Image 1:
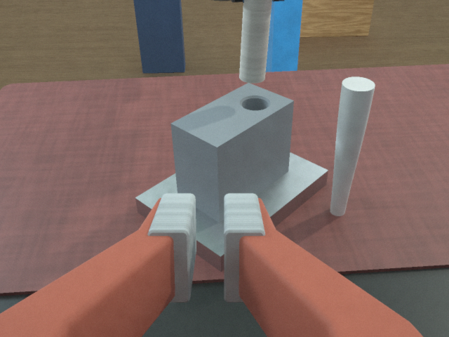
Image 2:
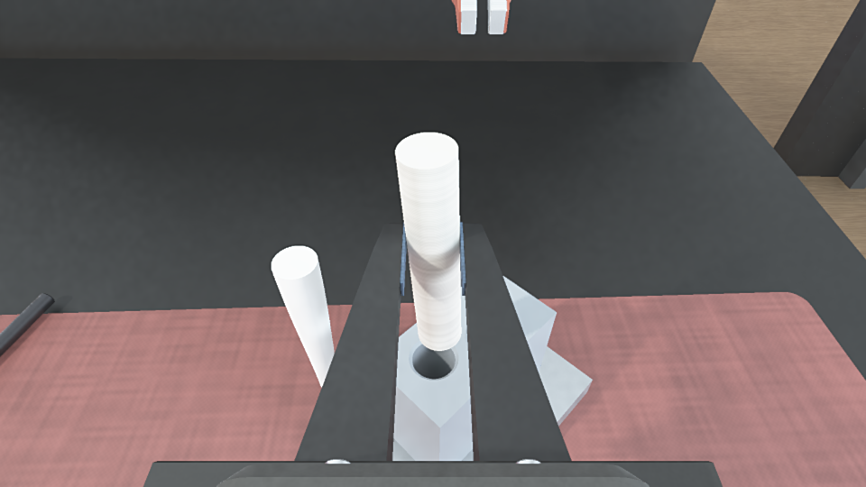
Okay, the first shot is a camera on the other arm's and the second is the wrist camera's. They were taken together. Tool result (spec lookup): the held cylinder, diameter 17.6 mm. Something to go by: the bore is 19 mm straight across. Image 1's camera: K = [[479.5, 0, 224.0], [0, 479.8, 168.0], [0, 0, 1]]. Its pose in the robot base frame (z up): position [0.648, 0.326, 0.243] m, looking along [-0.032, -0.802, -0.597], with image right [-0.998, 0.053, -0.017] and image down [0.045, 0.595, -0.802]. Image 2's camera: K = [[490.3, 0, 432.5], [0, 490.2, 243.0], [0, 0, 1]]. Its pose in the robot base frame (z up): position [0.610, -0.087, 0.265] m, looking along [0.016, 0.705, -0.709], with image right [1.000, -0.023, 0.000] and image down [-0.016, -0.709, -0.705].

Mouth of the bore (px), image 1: (255, 102)
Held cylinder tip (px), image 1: (252, 77)
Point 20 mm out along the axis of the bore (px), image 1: (255, 76)
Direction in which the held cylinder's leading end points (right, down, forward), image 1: [-0.03, 0.81, 0.59]
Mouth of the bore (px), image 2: (433, 357)
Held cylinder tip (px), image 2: (439, 332)
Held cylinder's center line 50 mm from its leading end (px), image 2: (433, 247)
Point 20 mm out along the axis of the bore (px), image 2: (433, 331)
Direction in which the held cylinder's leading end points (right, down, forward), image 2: [0.05, 0.70, 0.71]
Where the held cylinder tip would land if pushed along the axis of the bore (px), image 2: (439, 357)
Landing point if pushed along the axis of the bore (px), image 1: (251, 102)
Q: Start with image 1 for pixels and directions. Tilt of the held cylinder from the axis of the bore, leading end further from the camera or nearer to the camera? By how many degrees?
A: Nearer, 1 deg
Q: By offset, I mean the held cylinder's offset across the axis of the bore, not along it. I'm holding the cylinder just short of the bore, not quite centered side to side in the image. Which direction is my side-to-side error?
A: Leftward.
